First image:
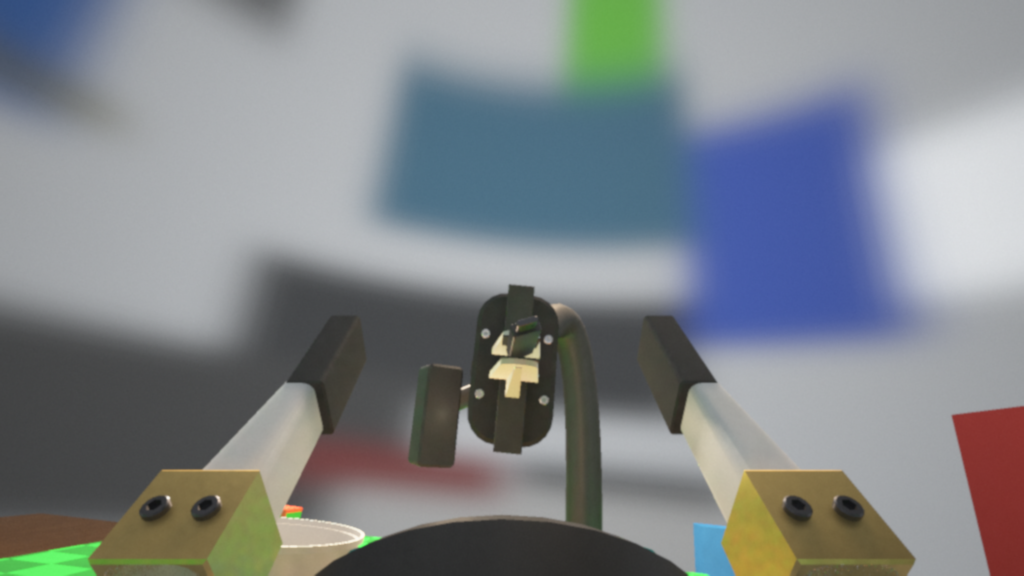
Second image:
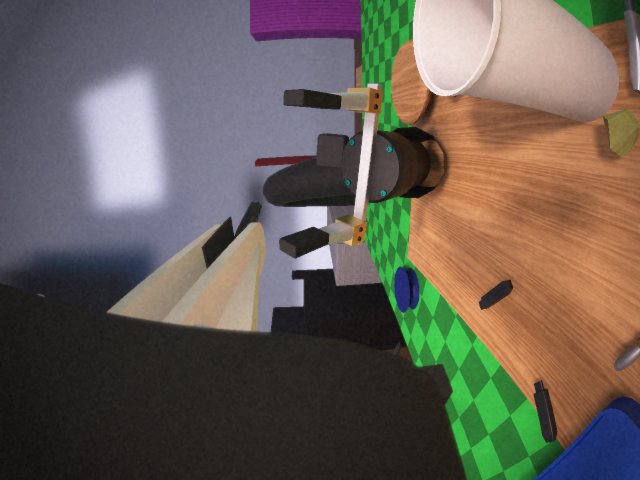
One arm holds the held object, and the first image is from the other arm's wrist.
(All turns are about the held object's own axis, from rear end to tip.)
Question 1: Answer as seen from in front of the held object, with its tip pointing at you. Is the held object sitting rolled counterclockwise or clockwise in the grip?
Counterclockwise
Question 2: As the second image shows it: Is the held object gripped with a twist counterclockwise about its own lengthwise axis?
No
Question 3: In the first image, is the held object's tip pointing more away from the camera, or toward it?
Toward
